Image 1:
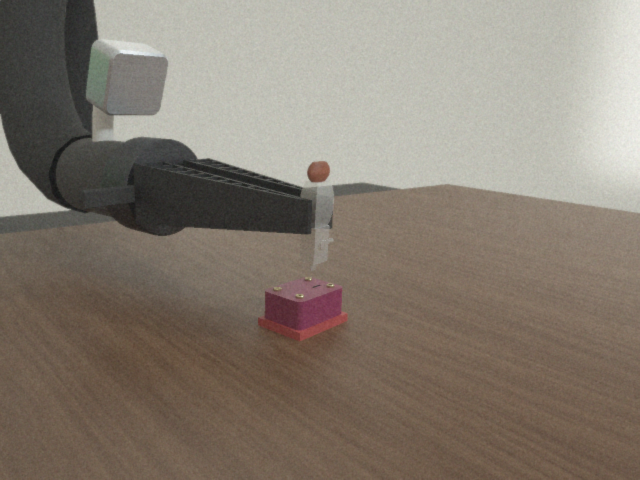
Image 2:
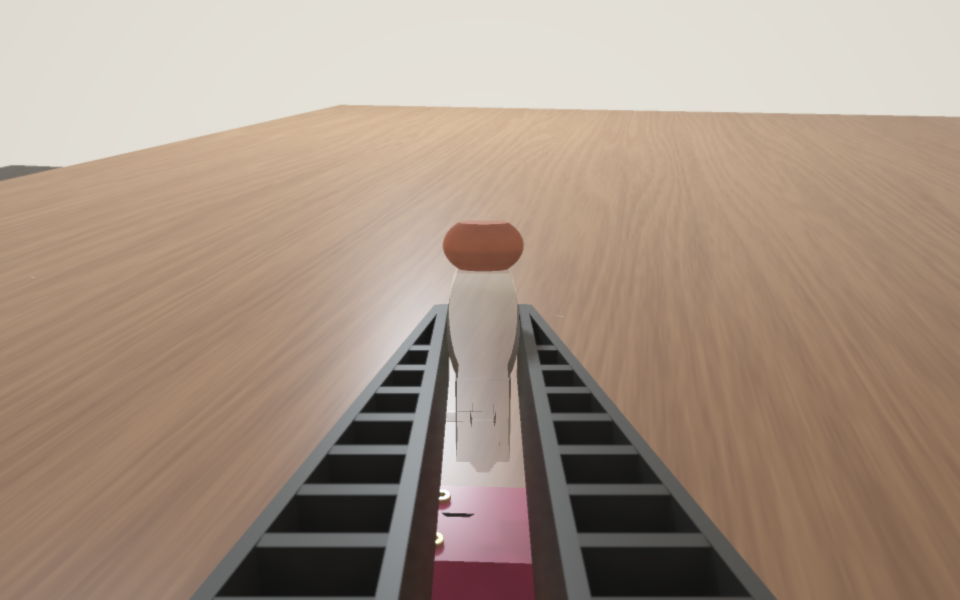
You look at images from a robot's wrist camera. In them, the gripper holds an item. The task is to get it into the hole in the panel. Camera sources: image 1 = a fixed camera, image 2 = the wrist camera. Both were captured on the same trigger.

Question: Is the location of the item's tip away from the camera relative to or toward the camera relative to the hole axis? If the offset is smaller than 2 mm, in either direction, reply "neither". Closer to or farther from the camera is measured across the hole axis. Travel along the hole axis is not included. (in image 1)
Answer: Toward
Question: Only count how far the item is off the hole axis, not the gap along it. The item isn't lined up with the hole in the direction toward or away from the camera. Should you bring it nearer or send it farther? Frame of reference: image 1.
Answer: Farther
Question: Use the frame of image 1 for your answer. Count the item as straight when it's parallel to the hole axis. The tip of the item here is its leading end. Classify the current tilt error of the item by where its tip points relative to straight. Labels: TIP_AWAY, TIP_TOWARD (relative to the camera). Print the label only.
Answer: TIP_AWAY
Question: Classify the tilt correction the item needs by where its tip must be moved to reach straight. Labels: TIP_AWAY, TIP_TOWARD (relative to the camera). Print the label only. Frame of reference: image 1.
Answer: TIP_TOWARD
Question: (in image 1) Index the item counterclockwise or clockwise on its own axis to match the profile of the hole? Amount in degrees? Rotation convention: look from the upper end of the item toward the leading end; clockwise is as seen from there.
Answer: 3° clockwise
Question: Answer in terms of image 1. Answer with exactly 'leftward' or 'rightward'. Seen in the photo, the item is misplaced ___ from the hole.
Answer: leftward
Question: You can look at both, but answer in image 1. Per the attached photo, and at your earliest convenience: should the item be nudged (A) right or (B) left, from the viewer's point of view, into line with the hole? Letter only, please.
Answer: A
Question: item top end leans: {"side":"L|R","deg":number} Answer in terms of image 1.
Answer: {"side":"R","deg":2}
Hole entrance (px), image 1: [316, 286]
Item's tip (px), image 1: [312, 270]
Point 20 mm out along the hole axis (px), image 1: [317, 249]
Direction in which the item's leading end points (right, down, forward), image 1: [-0.06, 0.96, 0.26]
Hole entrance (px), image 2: [457, 515]
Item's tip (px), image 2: [482, 471]
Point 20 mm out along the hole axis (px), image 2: [456, 437]
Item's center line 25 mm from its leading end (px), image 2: [483, 367]
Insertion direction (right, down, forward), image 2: [0.00, 0.94, 0.34]
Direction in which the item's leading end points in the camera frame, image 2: [0.00, 0.95, 0.30]
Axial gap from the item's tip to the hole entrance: 10.3 mm
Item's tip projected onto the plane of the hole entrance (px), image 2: [482, 511]
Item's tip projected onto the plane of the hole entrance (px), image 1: [312, 289]
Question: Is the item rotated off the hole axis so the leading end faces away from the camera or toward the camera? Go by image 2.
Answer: Toward
